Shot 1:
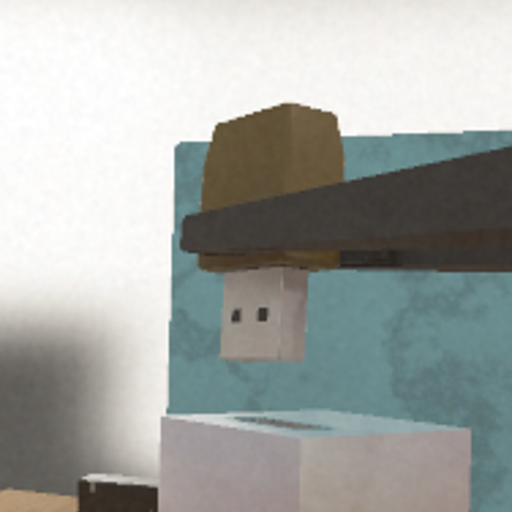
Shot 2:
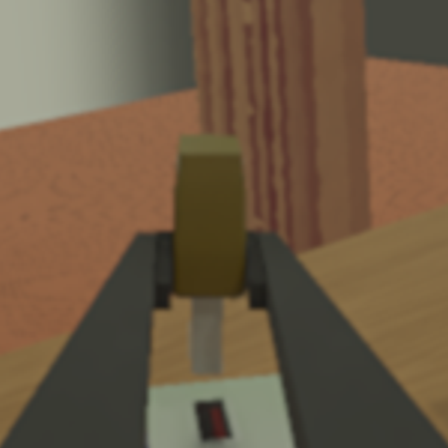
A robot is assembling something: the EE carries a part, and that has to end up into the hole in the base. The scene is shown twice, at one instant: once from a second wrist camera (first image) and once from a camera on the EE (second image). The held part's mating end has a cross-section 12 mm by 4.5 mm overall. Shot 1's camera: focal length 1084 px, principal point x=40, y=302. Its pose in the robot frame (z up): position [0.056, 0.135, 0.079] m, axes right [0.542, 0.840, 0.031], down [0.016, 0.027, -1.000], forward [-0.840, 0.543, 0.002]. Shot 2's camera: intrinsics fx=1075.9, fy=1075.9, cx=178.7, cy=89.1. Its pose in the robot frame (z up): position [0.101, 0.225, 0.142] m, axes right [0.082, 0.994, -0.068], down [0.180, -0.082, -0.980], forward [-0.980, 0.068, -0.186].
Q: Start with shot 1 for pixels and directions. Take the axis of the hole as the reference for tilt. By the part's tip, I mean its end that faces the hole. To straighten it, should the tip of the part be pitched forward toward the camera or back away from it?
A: The tip should be pitched back away from the camera.
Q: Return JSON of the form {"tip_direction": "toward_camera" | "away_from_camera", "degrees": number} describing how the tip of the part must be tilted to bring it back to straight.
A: {"tip_direction": "away_from_camera", "degrees": 5.7}
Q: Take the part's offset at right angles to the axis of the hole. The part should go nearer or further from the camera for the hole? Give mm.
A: Nearer, 2 mm.
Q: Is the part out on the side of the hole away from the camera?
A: Yes
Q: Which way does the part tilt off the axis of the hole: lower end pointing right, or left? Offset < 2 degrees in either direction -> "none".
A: none
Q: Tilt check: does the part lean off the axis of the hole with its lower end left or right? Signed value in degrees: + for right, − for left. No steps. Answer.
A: -1.3
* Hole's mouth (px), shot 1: x=278, y=423
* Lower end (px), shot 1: x=260, y=360
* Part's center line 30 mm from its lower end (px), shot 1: x=273, y=136
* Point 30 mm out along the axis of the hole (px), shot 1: x=286, y=190
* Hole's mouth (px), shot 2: x=212, y=419
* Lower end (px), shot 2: x=205, y=359
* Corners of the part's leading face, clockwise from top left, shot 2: x=189, y=344, x=219, y=344, x=222, y=375, x=190, y=374
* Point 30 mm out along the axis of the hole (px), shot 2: x=199, y=223
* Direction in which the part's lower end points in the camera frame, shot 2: [-0.01, 0.99, 0.13]
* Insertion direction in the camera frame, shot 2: [0.07, 0.98, 0.19]
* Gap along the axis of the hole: 8 mm
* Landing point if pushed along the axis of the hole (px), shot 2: x=208, y=408
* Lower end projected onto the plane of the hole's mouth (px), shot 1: x=258, y=420
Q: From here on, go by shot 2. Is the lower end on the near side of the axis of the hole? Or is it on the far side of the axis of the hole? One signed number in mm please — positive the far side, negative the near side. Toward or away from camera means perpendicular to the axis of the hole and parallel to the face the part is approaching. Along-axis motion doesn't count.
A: 3
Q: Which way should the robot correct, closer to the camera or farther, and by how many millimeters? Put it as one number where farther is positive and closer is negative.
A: -3 mm
